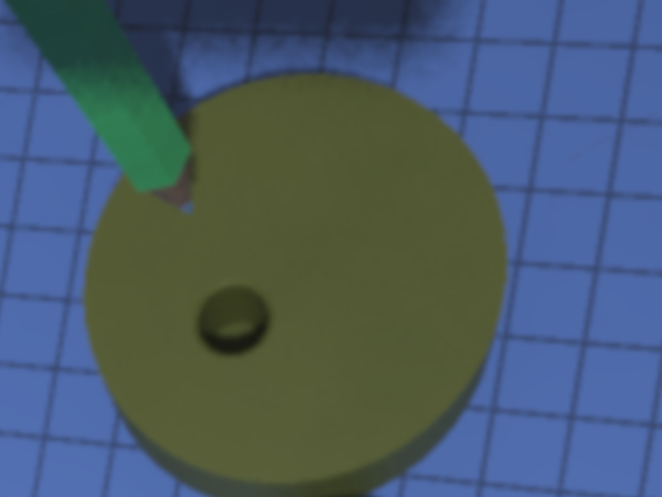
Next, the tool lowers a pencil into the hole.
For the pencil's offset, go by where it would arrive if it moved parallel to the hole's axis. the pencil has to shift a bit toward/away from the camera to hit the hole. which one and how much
toward, 1.5 mm
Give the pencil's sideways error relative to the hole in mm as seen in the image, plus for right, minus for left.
-3.6 mm
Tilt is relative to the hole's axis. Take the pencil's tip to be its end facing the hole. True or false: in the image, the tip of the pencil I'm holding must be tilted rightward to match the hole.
False
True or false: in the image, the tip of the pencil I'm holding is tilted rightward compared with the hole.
True
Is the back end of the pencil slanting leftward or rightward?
It slants leftward.
